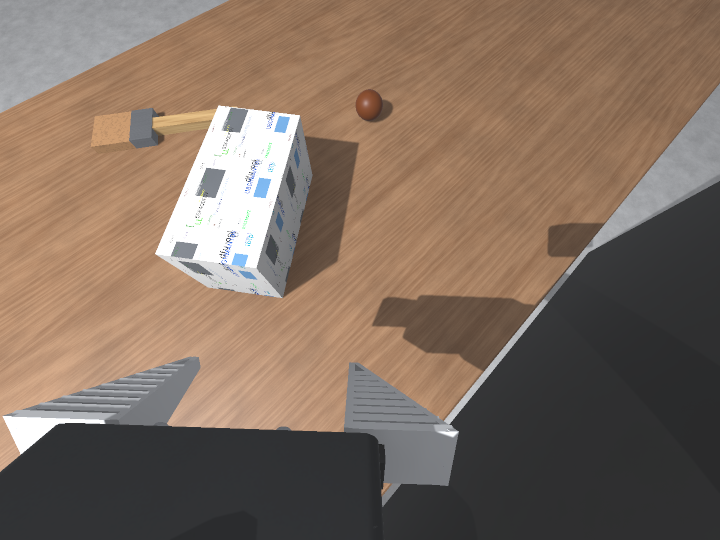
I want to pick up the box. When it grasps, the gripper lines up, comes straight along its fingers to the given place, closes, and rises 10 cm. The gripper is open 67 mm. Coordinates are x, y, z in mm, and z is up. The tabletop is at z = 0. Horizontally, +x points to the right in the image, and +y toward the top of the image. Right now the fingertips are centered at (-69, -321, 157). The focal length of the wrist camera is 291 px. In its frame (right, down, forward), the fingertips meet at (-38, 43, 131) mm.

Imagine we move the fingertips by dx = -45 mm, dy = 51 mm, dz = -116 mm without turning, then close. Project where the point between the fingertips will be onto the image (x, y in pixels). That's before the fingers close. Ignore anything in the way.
(263, 309)

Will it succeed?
No.

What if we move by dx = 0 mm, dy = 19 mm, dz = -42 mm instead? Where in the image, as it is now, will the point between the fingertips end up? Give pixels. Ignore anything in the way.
(295, 335)

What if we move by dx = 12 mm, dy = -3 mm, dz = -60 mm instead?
(317, 373)
